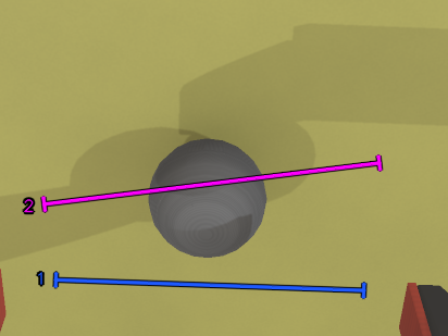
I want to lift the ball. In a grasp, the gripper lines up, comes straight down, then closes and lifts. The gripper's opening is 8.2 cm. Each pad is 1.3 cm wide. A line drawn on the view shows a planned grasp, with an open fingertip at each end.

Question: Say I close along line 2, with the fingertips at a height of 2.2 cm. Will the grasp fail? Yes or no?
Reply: Yes
